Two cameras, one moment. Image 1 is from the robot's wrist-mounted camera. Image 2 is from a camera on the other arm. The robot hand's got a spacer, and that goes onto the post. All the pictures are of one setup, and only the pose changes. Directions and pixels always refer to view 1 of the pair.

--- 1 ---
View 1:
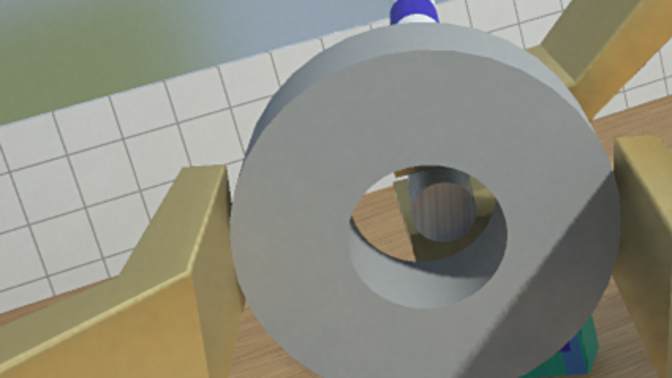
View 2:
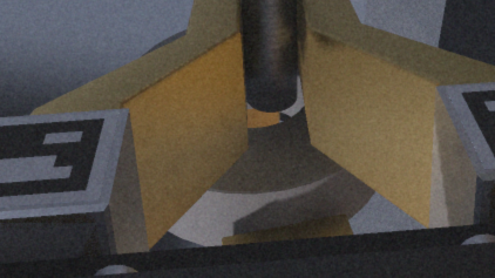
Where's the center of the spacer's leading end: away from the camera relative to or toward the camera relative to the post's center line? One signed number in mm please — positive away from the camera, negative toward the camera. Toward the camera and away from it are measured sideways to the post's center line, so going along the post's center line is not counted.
-3
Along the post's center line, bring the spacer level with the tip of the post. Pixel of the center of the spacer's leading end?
(422, 195)

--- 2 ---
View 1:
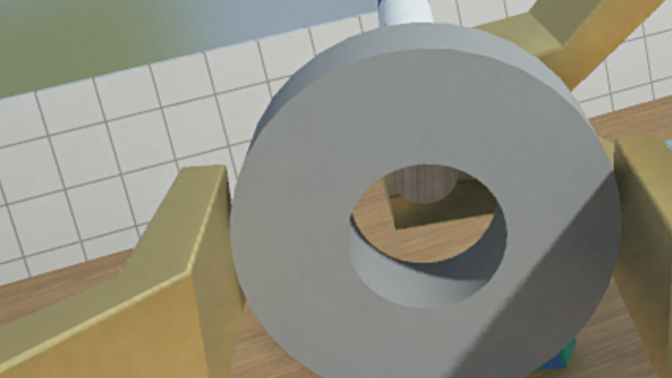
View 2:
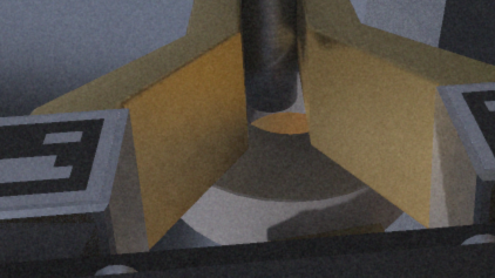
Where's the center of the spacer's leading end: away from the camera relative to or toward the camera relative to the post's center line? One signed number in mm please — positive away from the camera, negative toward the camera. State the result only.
4
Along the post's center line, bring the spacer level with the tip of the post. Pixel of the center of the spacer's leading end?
(423, 195)

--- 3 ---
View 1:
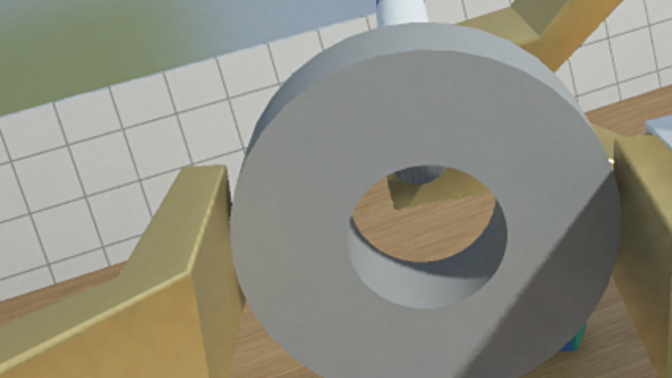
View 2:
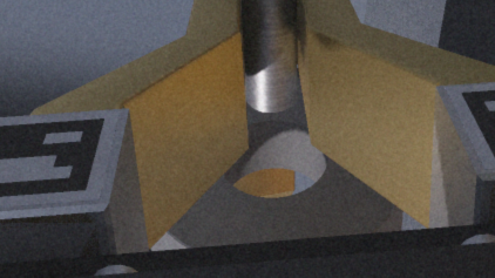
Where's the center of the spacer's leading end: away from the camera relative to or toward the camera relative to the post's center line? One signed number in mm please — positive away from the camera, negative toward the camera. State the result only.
0
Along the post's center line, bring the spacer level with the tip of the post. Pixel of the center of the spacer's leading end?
(418, 156)

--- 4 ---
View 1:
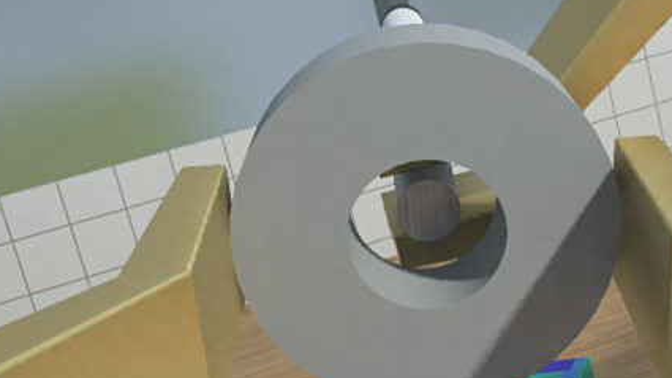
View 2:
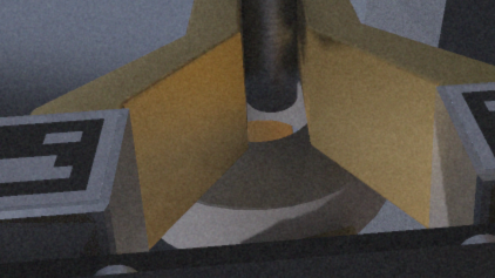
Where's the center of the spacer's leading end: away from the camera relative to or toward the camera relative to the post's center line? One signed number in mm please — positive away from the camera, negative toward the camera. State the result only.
-2
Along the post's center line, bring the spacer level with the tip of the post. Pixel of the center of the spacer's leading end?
(422, 196)

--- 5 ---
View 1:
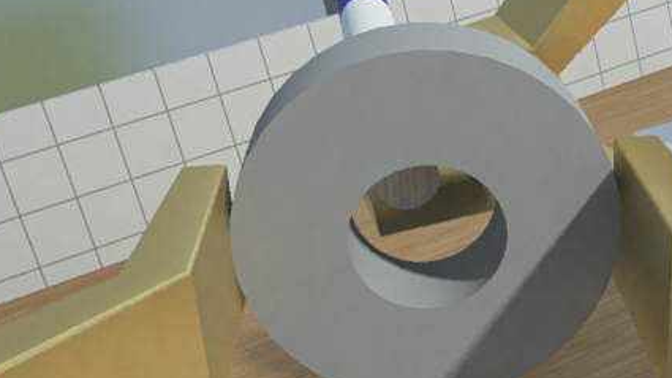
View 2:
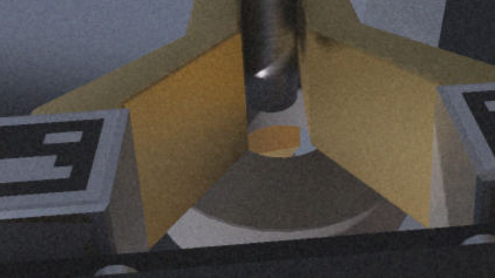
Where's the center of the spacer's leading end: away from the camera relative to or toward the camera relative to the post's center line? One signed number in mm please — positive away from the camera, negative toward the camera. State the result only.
2
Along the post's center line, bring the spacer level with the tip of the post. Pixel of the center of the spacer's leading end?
(420, 187)
